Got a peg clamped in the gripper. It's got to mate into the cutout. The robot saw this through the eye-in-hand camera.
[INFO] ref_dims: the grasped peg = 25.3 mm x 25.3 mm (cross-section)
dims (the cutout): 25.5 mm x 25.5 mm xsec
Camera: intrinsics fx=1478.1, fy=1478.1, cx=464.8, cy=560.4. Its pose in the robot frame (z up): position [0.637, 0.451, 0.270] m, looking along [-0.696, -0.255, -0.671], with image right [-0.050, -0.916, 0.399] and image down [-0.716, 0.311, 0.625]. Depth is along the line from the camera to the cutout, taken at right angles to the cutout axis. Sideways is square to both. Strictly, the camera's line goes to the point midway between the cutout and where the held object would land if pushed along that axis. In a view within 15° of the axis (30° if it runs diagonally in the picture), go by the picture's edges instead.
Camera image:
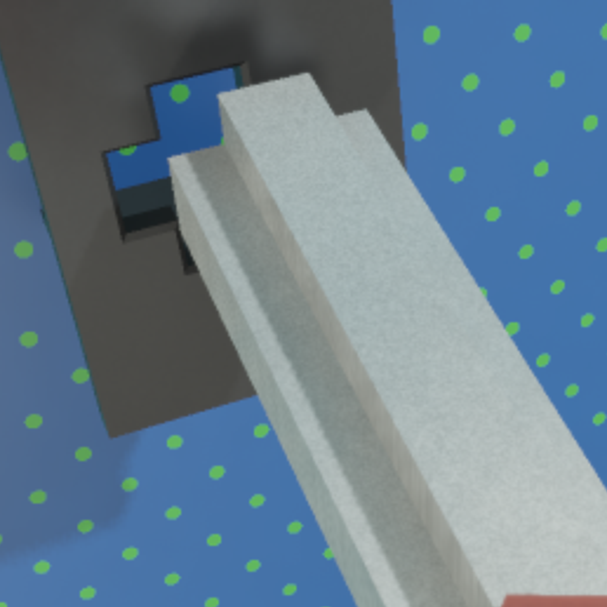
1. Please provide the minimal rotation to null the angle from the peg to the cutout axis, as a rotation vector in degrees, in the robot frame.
[0, 9, 0]
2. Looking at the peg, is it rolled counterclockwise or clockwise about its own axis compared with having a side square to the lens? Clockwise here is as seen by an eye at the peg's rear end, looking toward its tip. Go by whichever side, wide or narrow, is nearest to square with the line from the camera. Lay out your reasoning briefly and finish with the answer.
Across its tip, its midline runs from (181, 187) to (355, 143)
Square to the camera, that would run from (189, 209) to (350, 120)
So it's rolled about 18° clockwise
Answer: Clockwise
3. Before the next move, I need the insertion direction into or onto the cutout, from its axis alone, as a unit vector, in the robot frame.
[0.00, 0.00, -1.00]
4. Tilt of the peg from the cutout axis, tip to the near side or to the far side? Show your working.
If it were straight, the peg would be seen about 31° from end-on
It's seen about 40° from end-on
Its rear end leans 40 - 31 = 9° to the far side, so its tip points to the near side
Answer: Near side
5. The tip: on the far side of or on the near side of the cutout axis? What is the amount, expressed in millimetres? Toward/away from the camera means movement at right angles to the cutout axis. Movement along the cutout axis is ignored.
0.8 mm to the near side
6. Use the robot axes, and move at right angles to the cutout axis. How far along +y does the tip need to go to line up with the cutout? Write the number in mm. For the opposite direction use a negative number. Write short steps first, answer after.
Move right ≈ -6.3 mm, along [0.37, -0.93, 0.00]
Move to the far side ≈ 0.8 mm, along [-0.93, -0.37, 0.00]
y: -6.3 × -0.93 + 0.8 × -0.37 = 5.6 mm
Answer: 5.6
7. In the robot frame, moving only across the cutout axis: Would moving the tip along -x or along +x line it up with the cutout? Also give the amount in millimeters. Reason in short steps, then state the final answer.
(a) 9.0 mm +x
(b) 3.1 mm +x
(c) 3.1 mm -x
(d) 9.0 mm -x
Move right ≈ -6.3 mm, along [0.37, -0.93, 0.00]
Move to the far side ≈ 0.8 mm, along [-0.93, -0.37, 0.00]
x: -6.3 × 0.37 + 0.8 × -0.93 = -3.1 mm
Answer: c
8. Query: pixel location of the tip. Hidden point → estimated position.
(269, 165)
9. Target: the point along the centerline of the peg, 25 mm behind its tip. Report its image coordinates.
(339, 292)
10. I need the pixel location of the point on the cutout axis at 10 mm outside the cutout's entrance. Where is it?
(237, 208)
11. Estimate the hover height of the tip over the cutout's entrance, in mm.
7.2
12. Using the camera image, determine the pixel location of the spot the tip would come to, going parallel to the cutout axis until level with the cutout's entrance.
(252, 140)
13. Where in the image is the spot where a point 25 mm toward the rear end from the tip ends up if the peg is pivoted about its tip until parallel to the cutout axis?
(338, 263)
